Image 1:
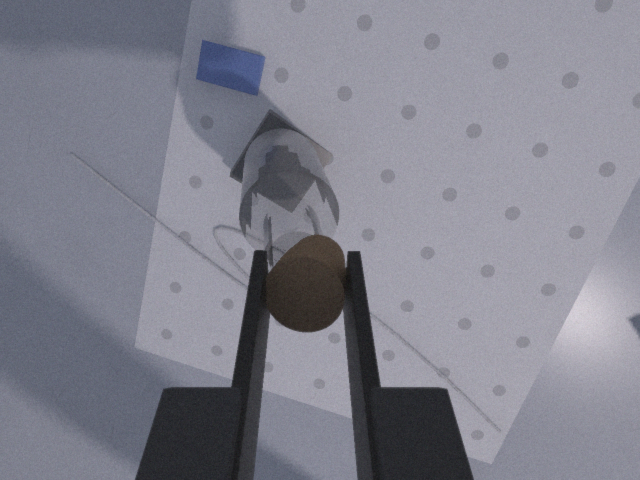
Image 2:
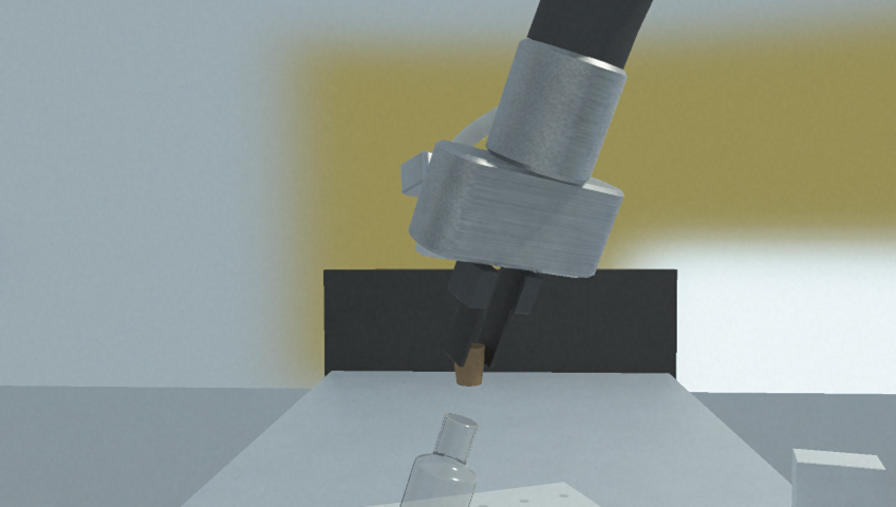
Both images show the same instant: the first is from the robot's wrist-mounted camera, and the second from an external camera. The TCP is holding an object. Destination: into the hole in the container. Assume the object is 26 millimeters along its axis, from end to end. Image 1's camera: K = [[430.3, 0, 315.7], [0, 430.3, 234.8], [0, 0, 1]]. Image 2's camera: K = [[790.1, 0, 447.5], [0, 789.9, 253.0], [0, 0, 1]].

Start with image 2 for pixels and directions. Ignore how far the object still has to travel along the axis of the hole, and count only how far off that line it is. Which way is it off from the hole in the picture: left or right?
Left

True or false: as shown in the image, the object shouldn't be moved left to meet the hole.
True

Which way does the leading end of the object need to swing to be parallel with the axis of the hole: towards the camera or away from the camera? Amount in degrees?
towards, 3°

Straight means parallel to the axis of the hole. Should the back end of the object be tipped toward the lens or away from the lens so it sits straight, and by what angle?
Away from the lens, 3°

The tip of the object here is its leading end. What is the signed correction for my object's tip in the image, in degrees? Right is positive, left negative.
-17°

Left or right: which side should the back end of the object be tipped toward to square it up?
Right

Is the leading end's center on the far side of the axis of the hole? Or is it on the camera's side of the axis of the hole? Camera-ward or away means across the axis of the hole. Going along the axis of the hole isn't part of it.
far side

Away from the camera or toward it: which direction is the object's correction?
Toward the camera.

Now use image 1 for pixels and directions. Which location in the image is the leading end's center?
[318, 260]

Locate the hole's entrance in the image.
[296, 256]

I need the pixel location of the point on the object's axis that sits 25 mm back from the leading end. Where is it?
[303, 294]

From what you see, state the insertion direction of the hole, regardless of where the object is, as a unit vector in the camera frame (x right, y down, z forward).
[-0.12, -0.44, 0.89]

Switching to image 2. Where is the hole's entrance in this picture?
[462, 419]

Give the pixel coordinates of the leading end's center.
[469, 383]

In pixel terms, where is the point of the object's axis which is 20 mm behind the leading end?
[469, 354]

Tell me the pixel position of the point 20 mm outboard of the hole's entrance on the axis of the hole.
[471, 391]

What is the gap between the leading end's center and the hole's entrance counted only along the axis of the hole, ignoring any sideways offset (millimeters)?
22 mm

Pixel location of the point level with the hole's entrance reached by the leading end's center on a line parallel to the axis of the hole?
[459, 414]

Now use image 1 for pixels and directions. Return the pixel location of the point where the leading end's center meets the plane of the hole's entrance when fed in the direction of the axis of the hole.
[310, 229]
